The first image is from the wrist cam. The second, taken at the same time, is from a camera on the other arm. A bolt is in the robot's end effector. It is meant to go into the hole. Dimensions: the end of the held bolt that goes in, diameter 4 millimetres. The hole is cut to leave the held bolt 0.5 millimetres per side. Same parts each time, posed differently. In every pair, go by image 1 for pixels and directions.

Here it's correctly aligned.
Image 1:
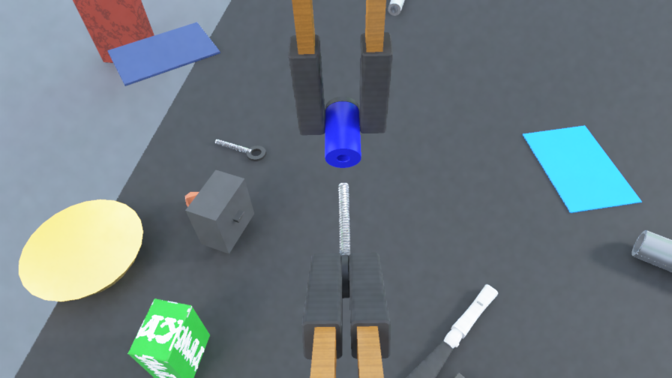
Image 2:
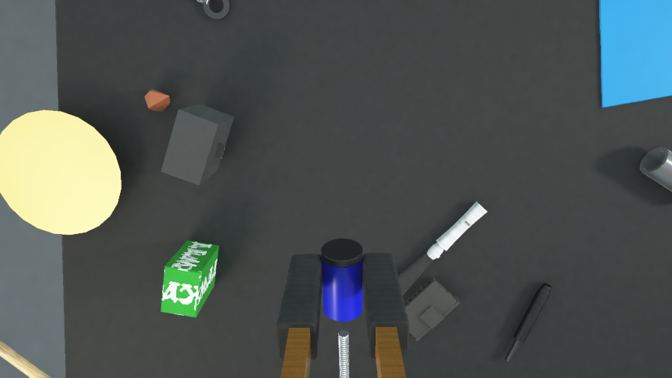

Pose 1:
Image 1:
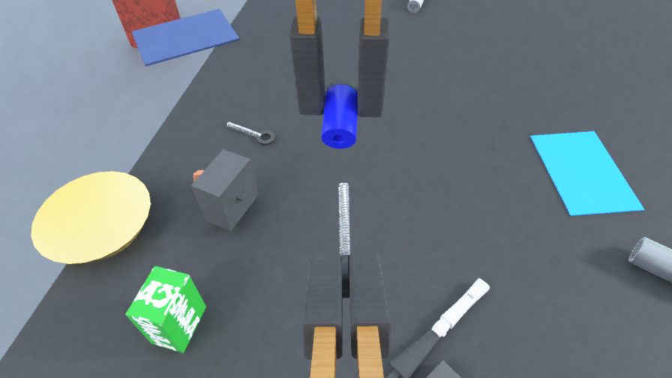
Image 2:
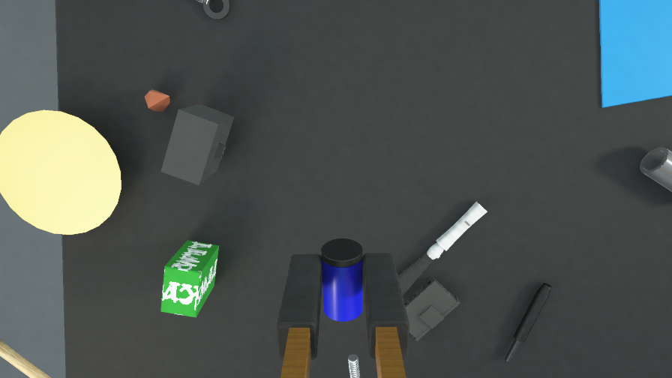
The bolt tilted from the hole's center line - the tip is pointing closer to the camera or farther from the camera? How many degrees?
0 degrees
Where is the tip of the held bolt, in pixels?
[343, 185]
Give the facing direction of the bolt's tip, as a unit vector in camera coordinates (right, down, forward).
[-0.01, -0.88, 0.47]

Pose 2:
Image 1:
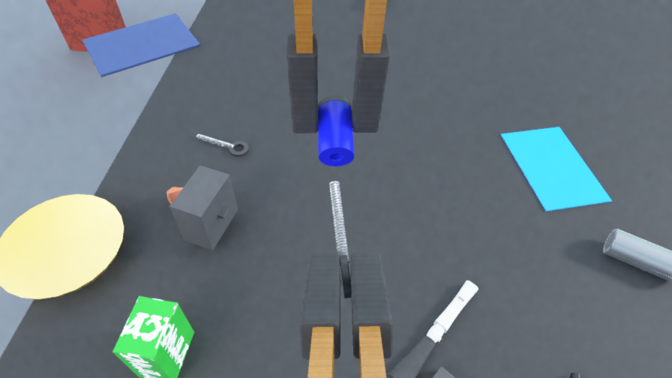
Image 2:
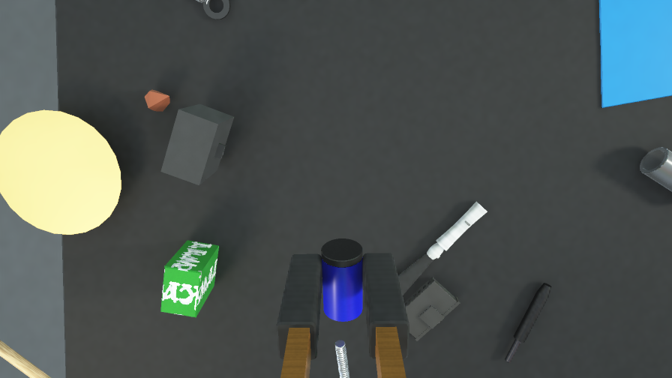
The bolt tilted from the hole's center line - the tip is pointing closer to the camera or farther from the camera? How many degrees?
Closer, 3 degrees
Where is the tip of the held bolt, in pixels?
[334, 183]
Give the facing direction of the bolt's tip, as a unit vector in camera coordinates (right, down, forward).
[-0.11, -0.90, 0.42]

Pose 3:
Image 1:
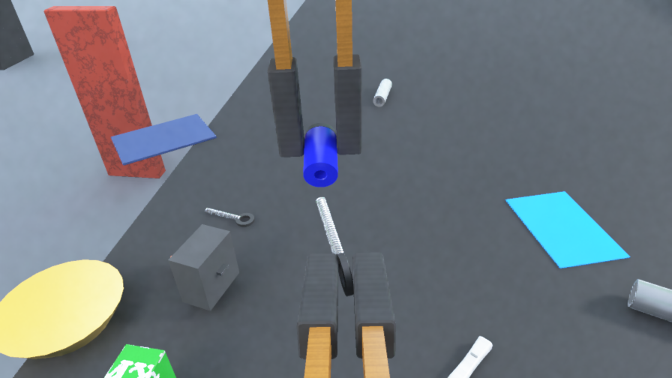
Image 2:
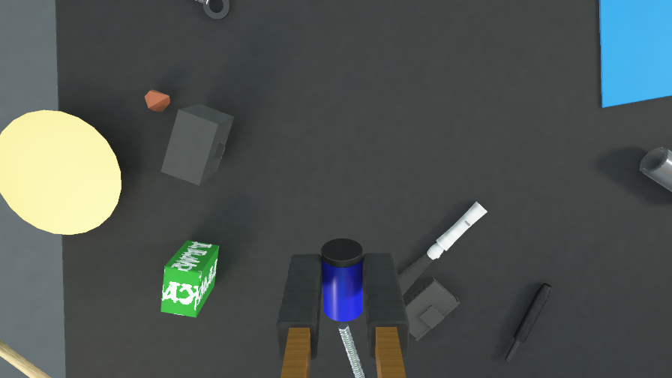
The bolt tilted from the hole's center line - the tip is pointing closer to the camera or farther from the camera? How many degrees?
Farther, 1 degree
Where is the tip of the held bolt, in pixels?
[320, 200]
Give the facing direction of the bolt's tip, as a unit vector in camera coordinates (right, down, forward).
[-0.25, -0.70, 0.67]
